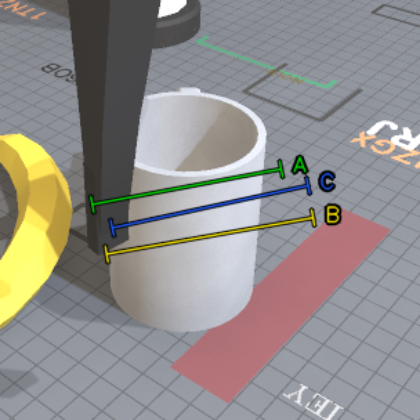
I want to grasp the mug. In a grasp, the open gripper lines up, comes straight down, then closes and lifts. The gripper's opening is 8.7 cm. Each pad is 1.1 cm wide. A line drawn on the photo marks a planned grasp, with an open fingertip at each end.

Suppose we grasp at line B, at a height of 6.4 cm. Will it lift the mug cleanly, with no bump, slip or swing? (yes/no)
no
